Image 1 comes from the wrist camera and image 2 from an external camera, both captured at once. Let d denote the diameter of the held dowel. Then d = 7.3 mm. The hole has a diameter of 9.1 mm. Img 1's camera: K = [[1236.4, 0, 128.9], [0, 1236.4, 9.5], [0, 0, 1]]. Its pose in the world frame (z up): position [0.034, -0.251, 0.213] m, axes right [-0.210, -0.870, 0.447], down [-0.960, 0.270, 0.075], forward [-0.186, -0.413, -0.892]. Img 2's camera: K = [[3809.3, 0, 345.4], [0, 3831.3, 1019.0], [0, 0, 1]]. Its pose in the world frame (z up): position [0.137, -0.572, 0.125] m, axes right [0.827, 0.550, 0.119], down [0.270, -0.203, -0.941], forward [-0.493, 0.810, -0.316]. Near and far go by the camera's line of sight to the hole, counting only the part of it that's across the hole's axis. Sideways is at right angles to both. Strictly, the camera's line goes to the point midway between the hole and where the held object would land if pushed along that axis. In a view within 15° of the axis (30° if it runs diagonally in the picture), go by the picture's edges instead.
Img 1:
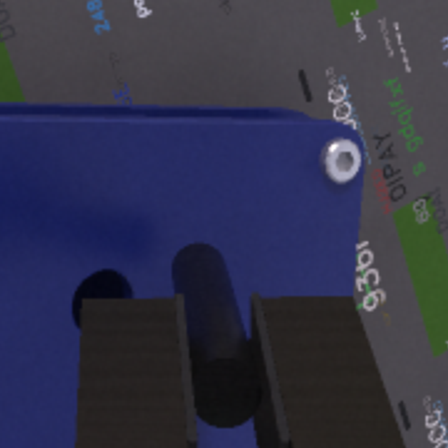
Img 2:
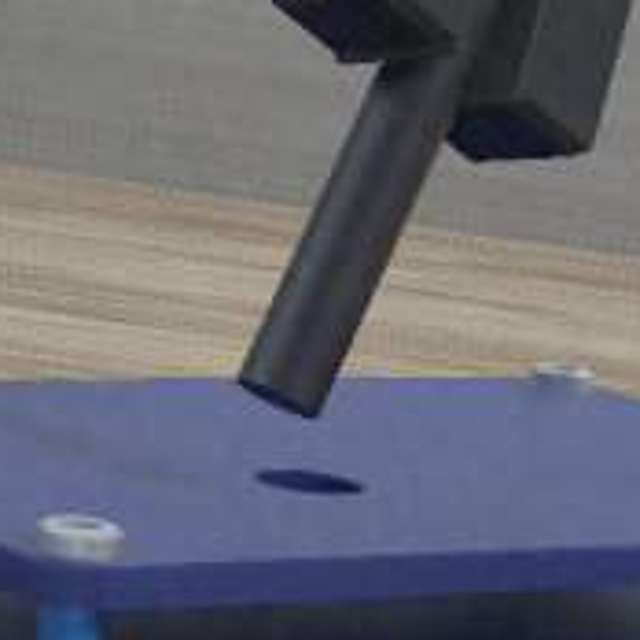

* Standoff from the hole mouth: 8 mm
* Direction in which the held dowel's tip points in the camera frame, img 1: [-0.01, -0.10, 1.00]
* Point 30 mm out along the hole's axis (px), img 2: x=351, y=115
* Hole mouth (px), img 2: x=308, y=481
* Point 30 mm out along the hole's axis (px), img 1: x=217, y=380

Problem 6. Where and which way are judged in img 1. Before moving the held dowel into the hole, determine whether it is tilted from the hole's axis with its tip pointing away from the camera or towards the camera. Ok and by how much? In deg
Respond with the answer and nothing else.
Away, 21 deg

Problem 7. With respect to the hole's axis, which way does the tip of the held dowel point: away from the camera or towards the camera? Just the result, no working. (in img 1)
Away
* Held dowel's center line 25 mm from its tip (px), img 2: x=405, y=115
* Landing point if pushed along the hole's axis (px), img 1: x=168, y=253

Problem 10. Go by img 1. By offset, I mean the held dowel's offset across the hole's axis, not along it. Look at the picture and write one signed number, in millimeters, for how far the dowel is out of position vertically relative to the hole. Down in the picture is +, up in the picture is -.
-10 mm

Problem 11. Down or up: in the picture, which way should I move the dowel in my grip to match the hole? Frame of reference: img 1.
down
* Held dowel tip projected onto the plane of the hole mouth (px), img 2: x=264, y=501
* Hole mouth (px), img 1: x=103, y=304
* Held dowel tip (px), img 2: x=276, y=399

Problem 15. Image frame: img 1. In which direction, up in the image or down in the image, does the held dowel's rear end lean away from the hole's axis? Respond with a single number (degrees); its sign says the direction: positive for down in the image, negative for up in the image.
15

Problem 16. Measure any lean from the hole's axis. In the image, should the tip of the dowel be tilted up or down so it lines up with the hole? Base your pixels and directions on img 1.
down

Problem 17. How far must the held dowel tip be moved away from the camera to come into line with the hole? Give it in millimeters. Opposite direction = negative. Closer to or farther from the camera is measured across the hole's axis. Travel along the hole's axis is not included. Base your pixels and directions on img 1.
-5

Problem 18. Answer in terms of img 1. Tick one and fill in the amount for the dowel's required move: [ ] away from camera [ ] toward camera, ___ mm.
Toward camera, 5 mm
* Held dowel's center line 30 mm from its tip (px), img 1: x=217, y=355
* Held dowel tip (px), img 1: x=198, y=269

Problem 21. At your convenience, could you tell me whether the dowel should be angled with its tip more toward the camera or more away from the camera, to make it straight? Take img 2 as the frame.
Away
